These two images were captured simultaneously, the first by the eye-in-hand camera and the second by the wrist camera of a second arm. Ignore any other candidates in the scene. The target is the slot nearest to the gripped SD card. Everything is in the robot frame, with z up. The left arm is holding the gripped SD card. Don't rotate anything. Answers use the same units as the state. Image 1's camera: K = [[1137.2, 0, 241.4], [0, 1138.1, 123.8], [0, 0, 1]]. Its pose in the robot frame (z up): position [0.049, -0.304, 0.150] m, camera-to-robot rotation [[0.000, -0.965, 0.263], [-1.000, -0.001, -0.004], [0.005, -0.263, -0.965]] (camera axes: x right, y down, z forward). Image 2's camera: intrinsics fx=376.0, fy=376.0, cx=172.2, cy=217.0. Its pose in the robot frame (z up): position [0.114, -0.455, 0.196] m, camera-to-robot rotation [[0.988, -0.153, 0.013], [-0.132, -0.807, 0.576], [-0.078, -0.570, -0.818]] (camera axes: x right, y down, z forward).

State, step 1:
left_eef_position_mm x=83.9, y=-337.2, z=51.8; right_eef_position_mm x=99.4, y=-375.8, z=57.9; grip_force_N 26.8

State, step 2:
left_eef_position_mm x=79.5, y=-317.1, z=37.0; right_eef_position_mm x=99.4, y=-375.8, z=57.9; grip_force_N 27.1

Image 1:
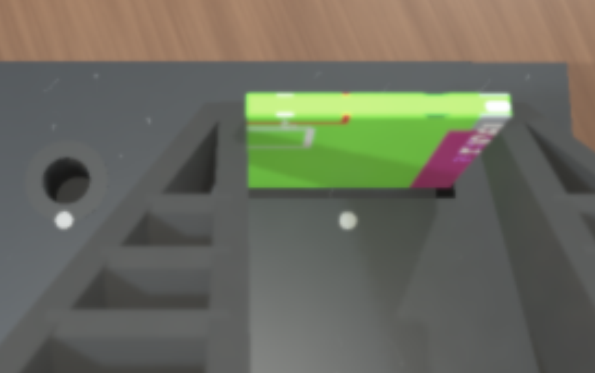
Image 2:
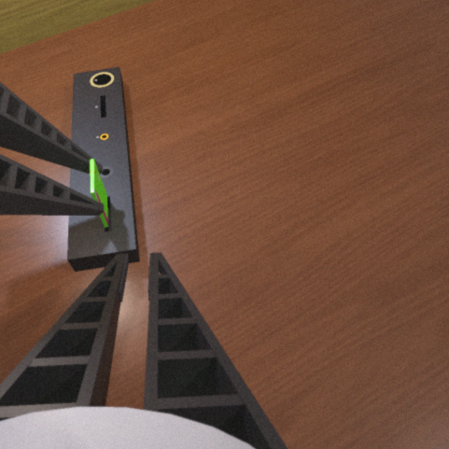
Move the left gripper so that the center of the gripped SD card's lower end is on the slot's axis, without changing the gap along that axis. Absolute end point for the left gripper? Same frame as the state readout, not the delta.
x=79.8, y=-317.2, z=37.0
